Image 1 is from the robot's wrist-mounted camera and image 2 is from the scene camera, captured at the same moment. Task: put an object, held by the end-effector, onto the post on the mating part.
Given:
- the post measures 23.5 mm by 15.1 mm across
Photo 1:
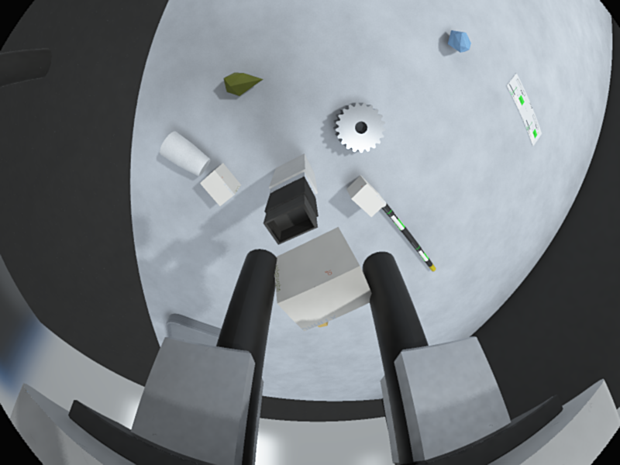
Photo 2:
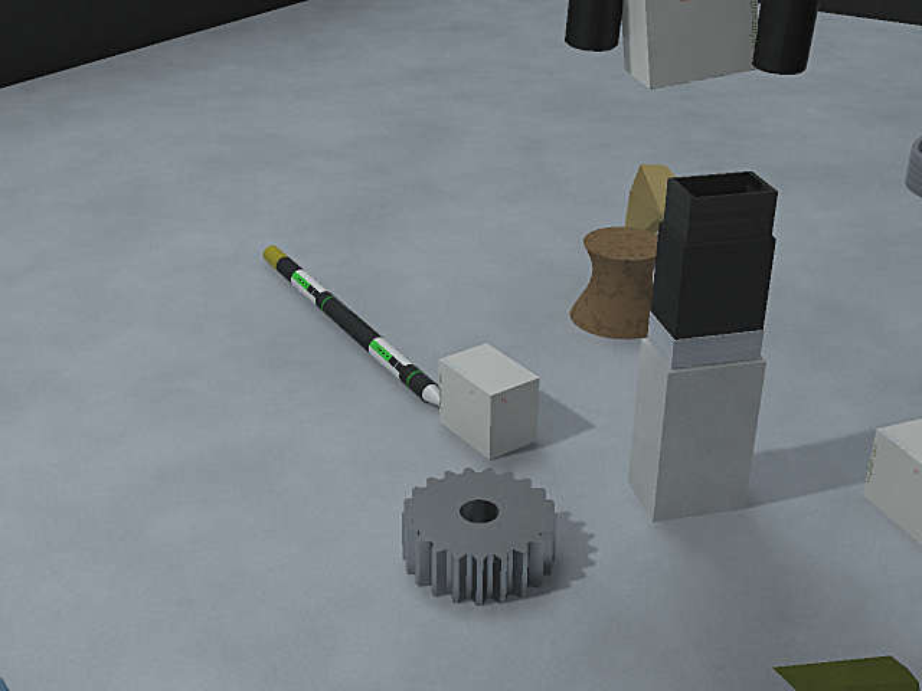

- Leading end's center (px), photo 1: (315, 259)
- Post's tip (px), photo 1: (290, 225)
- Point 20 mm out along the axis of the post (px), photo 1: (288, 249)
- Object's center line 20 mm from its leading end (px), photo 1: (326, 295)
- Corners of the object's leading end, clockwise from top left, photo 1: (273, 257), (338, 226), (353, 260), (295, 286)
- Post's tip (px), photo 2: (722, 184)
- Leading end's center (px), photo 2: (690, 70)
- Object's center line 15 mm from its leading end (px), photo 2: (687, 8)
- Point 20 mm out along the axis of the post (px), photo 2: (731, 108)
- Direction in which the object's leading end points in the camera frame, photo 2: [0.13, 0.88, 0.47]
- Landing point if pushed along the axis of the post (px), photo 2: (679, 182)
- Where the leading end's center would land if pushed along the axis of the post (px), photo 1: (311, 222)
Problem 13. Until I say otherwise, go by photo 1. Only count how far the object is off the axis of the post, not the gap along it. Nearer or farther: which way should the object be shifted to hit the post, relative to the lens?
Farther
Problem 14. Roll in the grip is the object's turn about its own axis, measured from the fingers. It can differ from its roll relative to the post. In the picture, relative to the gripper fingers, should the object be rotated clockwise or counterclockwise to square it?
It should be rotated clockwise.
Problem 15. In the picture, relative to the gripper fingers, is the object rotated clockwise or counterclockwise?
It's rotated counterclockwise.
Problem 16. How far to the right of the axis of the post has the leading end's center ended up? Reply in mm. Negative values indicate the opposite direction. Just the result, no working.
10.7
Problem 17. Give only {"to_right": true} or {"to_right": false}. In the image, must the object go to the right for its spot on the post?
{"to_right": false}
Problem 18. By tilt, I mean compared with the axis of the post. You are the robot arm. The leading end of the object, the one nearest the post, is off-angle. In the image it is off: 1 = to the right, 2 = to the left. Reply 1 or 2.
2
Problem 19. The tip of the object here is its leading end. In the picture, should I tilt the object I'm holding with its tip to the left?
No
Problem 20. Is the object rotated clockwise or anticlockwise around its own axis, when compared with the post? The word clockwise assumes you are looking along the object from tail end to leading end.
Clockwise
